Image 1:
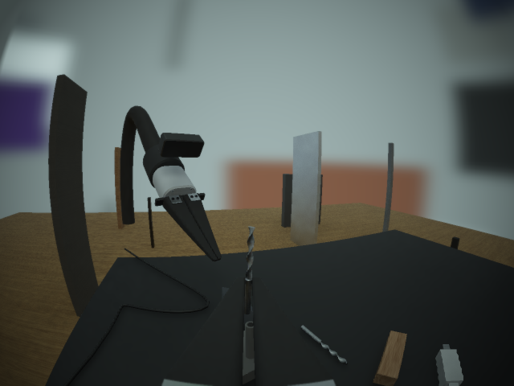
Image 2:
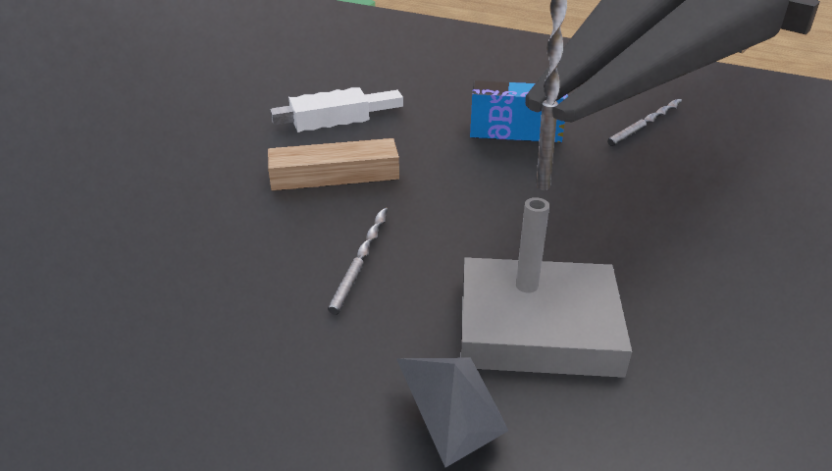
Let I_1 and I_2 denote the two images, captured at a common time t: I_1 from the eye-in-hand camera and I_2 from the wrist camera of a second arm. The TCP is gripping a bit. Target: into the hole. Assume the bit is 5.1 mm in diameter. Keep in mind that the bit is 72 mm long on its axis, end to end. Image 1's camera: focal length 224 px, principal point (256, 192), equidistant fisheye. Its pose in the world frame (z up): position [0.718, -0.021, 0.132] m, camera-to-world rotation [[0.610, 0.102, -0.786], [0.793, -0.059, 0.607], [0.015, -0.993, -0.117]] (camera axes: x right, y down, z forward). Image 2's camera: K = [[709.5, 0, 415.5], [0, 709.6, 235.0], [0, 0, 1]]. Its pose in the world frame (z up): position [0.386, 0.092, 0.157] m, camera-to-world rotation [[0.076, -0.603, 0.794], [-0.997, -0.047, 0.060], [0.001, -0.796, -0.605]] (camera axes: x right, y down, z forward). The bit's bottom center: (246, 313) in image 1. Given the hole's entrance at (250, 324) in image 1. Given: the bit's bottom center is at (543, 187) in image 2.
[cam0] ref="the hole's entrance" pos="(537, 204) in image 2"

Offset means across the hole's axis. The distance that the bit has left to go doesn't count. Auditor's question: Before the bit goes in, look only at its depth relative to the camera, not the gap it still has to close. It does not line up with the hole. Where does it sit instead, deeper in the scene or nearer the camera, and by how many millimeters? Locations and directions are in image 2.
Nearer the camera, 3.8 mm
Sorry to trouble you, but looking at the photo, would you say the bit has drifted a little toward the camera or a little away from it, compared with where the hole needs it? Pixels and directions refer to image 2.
toward
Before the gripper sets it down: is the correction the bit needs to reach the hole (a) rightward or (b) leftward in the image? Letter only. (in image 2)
b
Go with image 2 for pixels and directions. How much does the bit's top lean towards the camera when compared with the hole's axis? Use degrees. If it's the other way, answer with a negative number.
-1
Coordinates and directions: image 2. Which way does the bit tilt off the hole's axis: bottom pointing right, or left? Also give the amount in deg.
right, 2°
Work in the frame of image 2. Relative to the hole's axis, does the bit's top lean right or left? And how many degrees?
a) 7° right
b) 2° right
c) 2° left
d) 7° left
c
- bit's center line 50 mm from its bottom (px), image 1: (249, 256)
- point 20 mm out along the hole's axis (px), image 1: (250, 305)
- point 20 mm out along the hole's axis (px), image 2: (543, 157)
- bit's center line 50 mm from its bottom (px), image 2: (554, 49)
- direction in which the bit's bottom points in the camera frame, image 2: [0.03, 0.81, 0.58]
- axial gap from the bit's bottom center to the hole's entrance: 10.1 mm
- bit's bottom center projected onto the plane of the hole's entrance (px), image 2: (539, 210)
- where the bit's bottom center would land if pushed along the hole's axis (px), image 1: (247, 322)
